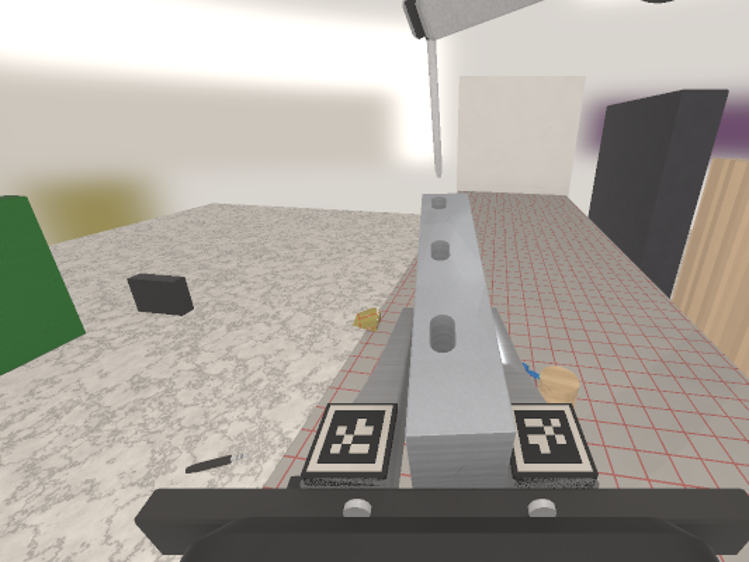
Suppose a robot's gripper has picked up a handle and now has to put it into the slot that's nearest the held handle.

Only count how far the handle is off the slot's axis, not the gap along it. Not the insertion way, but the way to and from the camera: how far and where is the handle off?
8.1 mm too far from the camera
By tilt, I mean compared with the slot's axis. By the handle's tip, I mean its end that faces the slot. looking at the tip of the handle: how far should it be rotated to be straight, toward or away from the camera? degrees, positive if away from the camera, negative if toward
-3°
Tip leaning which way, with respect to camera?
Away from the camera.
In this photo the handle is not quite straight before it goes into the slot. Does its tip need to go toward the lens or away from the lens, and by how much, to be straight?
Toward the lens, 3°
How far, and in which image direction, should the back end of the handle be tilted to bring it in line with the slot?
2° to the right
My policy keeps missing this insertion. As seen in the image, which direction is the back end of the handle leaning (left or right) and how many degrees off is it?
Left, 2 degrees
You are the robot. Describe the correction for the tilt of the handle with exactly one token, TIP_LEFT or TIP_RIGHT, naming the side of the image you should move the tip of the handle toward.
TIP_LEFT
